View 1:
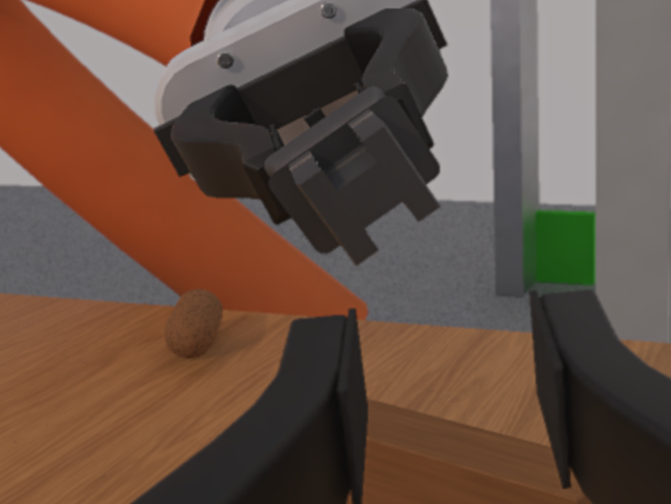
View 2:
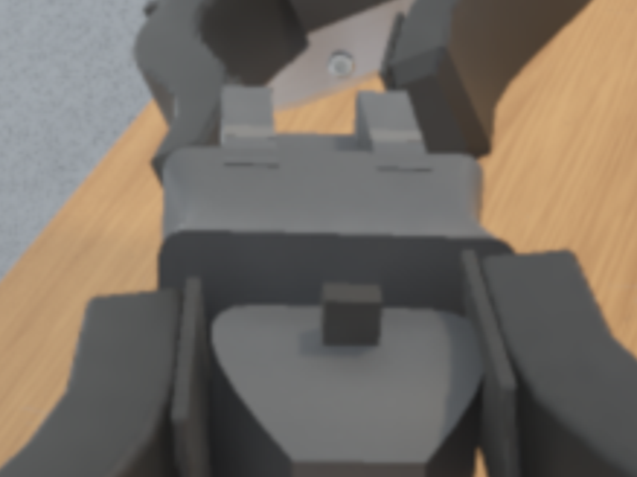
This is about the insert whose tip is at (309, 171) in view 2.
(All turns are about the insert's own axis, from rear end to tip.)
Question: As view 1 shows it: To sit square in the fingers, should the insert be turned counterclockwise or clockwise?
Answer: Clockwise

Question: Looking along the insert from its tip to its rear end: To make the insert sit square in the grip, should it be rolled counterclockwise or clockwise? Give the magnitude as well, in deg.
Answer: Clockwise, 8 degrees
